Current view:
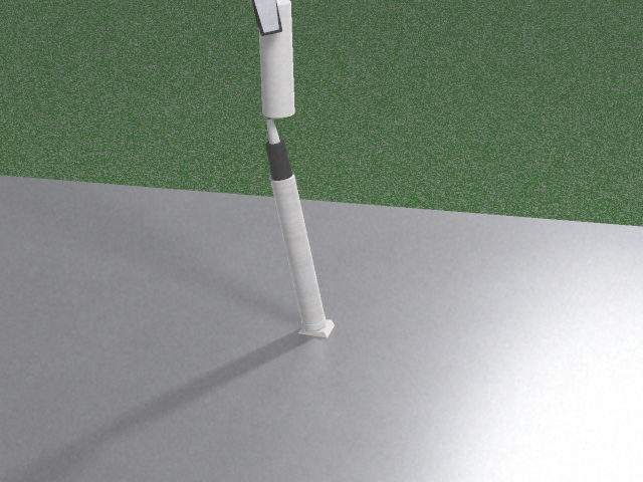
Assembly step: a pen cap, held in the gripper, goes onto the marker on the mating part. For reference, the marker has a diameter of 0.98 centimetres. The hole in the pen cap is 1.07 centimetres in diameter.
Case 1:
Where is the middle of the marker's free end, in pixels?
(269, 118)
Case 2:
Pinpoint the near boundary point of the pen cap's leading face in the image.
(279, 118)
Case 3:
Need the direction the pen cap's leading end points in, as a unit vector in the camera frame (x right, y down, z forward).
[0.03, 0.93, 0.37]
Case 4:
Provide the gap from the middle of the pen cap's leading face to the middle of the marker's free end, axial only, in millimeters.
1.3 mm
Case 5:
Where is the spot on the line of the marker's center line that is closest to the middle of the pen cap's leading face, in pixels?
(269, 115)
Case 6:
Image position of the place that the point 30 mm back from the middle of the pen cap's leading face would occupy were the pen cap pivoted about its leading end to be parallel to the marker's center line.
(264, 48)
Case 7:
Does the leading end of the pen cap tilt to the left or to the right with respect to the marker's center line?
Left
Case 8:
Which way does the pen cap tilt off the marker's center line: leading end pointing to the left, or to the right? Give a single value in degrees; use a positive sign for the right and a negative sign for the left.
-10
